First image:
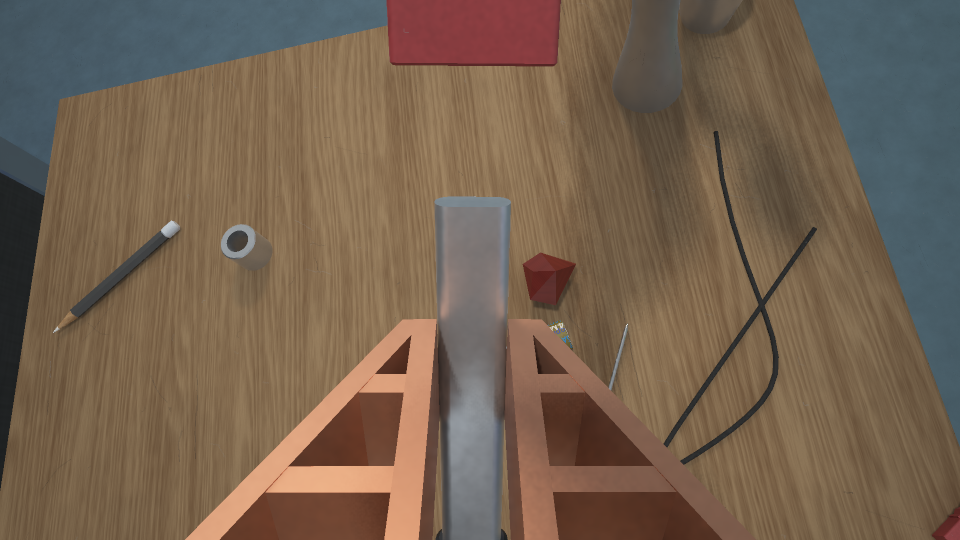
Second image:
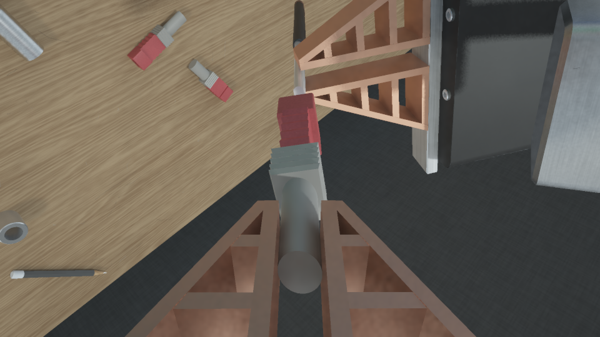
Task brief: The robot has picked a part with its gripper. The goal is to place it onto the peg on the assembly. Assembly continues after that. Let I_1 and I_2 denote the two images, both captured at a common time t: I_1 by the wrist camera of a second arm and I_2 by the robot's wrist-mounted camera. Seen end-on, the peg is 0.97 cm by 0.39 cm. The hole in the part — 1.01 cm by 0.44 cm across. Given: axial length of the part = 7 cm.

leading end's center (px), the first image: [473, 59]
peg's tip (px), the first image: [472, 201]
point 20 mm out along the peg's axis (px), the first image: [473, 33]
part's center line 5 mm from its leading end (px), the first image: [473, 12]
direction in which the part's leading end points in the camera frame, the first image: [-0.01, 0.91, 0.42]
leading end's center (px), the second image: [299, 118]
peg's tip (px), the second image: [299, 97]
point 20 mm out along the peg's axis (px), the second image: [299, 121]
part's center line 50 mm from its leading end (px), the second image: [299, 209]
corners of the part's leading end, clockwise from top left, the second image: [278, 97], [313, 92], [320, 137], [287, 142]
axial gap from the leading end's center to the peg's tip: 17.2 mm
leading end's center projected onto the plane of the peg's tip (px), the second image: [299, 97]
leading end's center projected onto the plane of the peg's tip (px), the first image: [473, 201]
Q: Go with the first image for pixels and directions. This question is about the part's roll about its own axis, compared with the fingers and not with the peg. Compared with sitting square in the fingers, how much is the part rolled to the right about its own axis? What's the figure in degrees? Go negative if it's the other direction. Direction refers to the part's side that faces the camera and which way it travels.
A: +9
